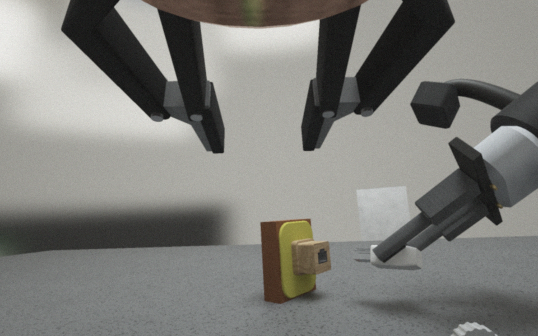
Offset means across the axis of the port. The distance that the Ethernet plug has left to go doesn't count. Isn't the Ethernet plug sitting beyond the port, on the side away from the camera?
Yes
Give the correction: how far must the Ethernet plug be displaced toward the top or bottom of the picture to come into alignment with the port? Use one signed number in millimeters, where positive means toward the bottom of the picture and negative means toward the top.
+2.1 mm
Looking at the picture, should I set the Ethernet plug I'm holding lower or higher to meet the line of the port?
lower
